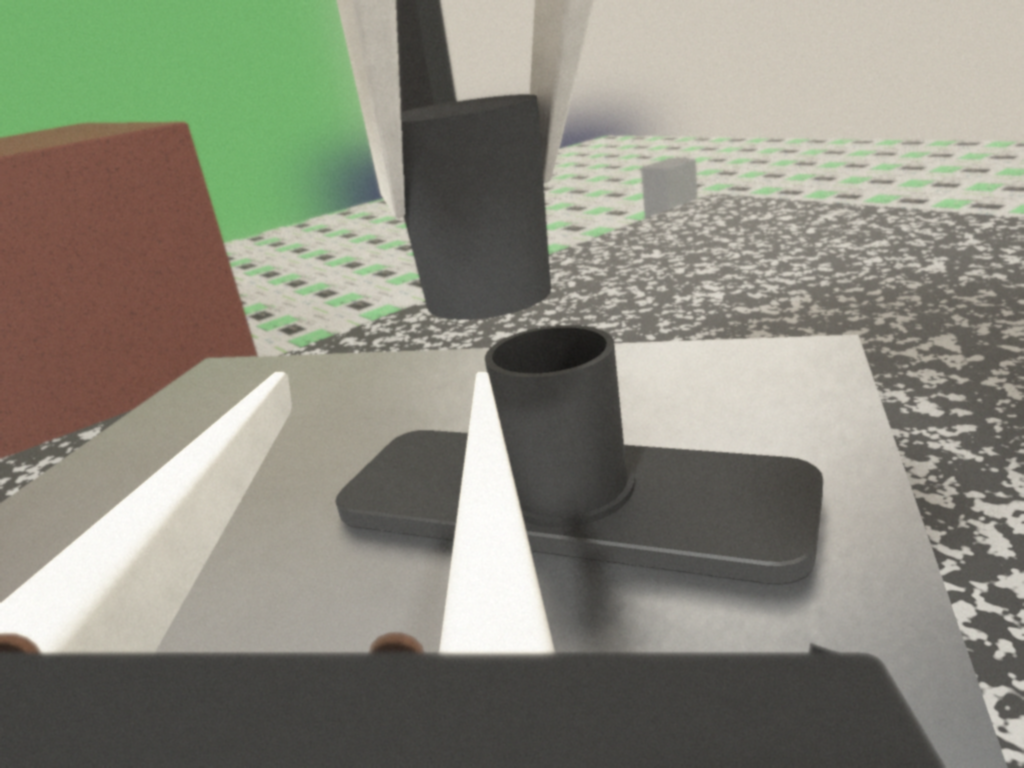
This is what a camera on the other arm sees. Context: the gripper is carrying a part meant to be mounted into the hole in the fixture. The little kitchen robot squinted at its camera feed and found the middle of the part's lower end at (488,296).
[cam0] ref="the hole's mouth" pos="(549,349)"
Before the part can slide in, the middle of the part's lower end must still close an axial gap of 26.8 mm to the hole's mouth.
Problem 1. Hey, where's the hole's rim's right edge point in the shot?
(606,340)

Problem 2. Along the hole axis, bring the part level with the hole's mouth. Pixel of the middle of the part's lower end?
(505,396)

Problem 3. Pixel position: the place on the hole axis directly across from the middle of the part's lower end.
(536,258)

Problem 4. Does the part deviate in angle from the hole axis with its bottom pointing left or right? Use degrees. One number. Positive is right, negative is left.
-0.1

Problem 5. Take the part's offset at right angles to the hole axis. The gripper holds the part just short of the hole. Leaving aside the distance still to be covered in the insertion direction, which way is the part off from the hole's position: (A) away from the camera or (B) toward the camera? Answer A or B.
B

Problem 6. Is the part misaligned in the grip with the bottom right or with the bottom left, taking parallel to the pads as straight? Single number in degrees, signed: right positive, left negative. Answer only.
-0.1
